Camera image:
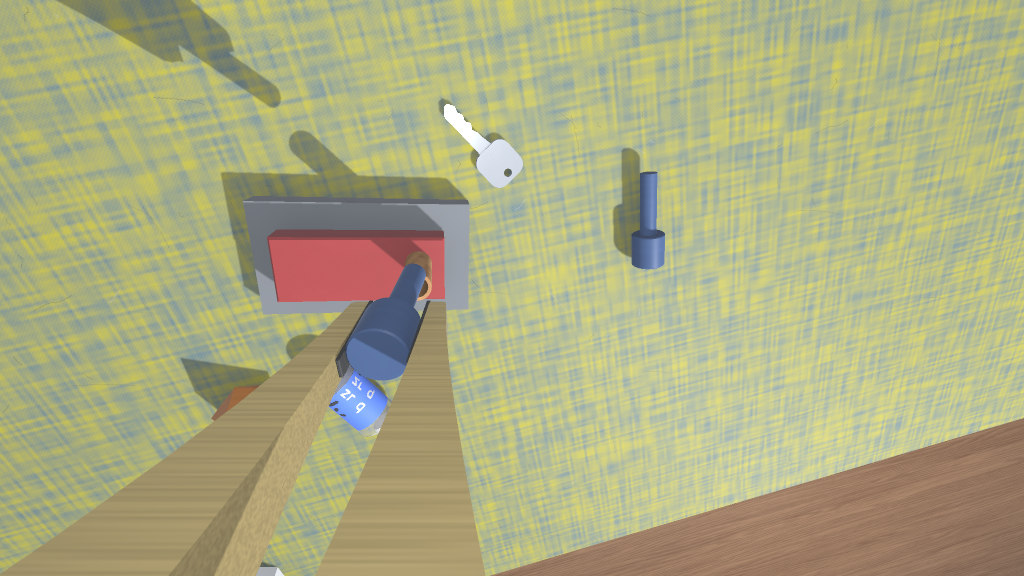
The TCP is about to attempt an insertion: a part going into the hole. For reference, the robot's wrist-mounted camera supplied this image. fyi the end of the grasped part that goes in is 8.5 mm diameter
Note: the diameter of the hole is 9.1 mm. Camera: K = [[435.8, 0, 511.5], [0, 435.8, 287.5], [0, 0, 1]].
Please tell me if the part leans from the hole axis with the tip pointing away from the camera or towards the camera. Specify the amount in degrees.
8° towards
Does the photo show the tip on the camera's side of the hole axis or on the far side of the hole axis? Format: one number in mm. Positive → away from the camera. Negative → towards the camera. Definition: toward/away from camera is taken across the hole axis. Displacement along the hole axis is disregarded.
-9.4
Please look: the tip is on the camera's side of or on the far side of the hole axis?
Camera's side
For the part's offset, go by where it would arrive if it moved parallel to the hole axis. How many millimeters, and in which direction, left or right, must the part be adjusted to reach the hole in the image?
1.3 mm, right
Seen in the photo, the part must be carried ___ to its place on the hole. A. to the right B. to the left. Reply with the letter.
A
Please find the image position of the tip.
(414, 274)
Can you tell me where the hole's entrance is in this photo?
(416, 287)
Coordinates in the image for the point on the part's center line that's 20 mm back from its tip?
(402, 301)
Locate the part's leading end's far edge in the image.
(413, 284)
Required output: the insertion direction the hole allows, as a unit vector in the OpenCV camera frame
[-0.17, -0.38, 0.91]
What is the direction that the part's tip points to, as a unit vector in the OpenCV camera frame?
[0.00, -0.47, 0.88]
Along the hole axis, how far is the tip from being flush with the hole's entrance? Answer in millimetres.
11.1 mm
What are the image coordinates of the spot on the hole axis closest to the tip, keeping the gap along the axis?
(415, 298)
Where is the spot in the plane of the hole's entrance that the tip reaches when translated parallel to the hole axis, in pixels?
(415, 264)
